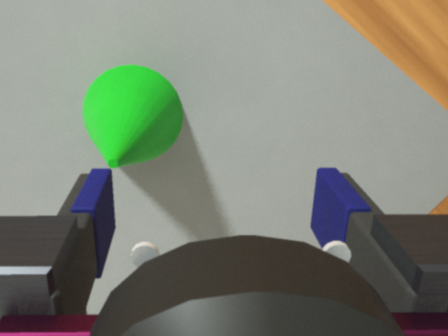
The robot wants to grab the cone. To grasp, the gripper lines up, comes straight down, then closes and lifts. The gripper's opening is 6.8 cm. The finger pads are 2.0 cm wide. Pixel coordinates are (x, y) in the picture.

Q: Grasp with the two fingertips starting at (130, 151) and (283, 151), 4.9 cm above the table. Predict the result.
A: A finger hits the cone on the way in.
